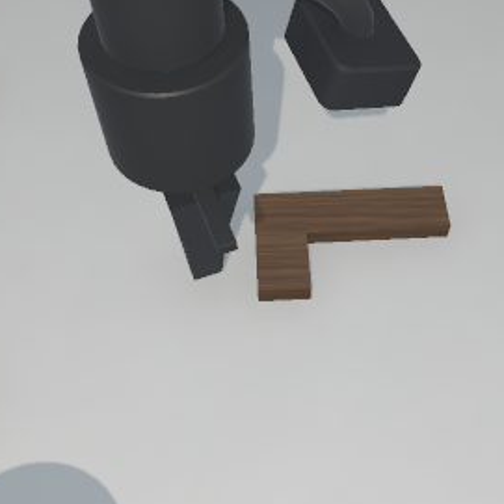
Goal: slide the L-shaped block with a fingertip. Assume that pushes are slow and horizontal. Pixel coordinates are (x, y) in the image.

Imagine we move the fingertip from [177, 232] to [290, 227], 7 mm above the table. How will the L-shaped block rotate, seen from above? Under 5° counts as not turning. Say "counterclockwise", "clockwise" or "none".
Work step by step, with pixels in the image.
In the image, it goes mostly right.
The center of mass is at [334, 227].
The push's line passes through the center of mass.
Pushing right, through the center of mass, slides it with almost no turn.
Answer: none
